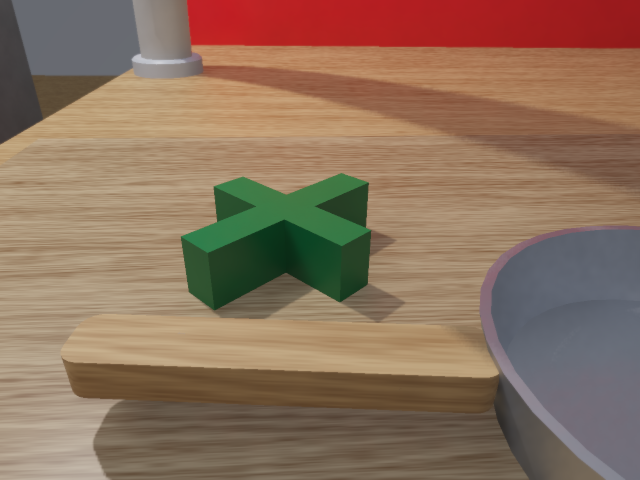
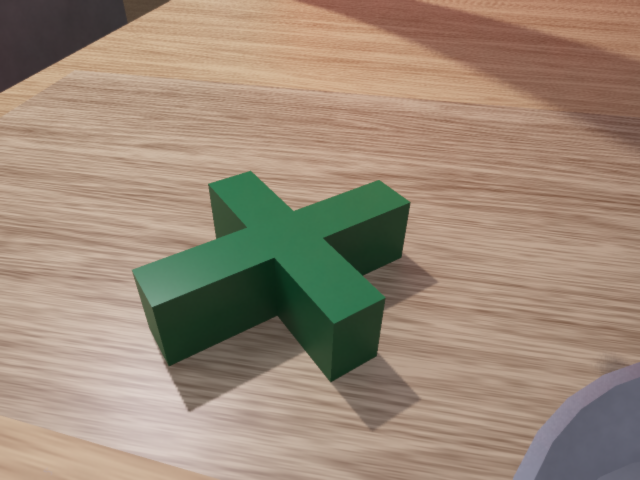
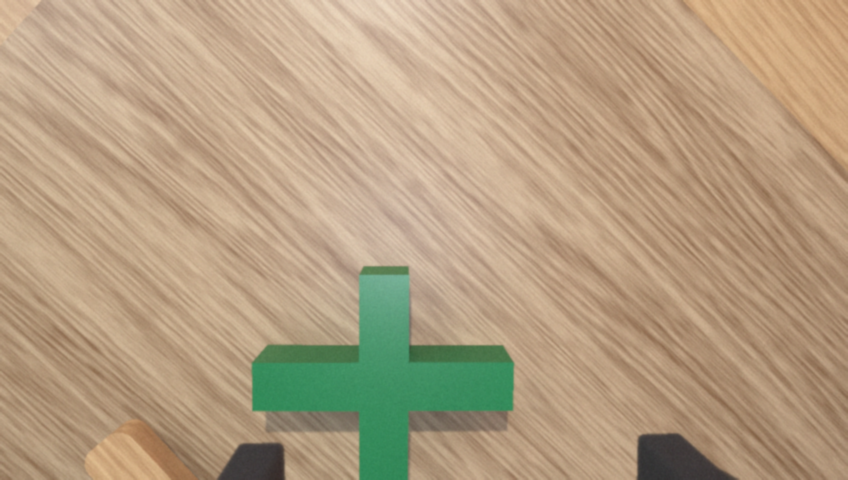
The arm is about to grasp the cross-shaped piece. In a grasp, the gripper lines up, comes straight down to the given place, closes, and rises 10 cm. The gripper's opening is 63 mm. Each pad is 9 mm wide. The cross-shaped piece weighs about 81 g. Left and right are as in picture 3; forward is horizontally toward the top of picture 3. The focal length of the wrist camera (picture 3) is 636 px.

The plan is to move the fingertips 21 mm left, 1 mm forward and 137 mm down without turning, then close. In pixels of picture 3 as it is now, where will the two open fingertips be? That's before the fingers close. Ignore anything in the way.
(295, 316) and (456, 313)

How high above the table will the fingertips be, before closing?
21 mm

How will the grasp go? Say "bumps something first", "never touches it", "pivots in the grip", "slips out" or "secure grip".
secure grip

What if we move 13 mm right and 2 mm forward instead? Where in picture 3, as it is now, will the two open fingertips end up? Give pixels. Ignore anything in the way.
(359, 462) and (707, 453)

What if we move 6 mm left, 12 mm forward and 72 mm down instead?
(308, 321) and (525, 317)
